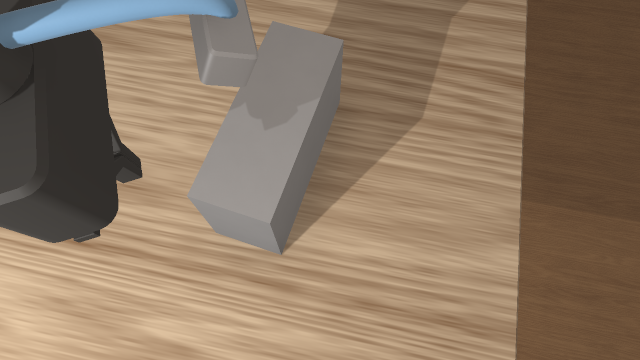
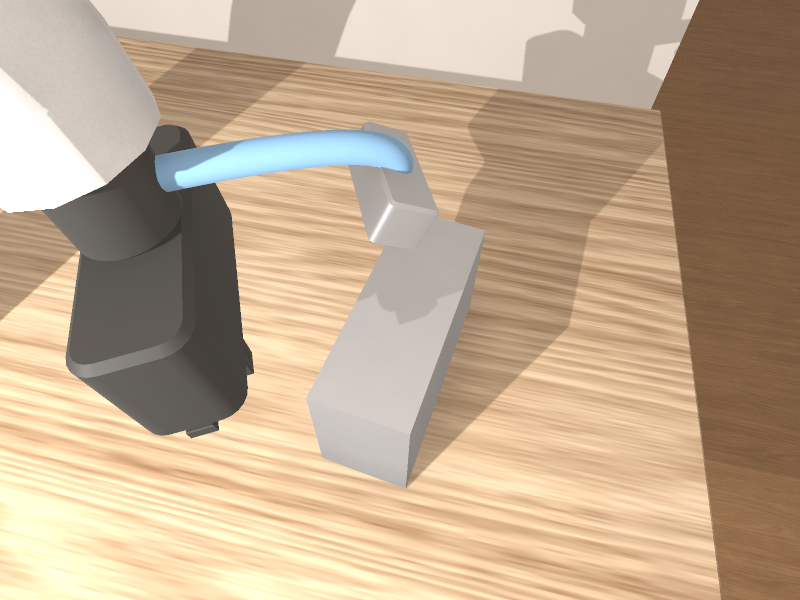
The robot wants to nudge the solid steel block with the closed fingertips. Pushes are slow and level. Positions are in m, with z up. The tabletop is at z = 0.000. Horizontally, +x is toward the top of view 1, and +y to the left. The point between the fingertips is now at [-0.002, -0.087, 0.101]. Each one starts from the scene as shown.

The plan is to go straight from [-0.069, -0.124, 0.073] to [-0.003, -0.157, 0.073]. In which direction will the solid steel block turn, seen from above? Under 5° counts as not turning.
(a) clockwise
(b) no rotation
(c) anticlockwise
b

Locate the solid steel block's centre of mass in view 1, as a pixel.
[277, 140]

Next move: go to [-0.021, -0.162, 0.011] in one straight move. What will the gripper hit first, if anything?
The solid steel block
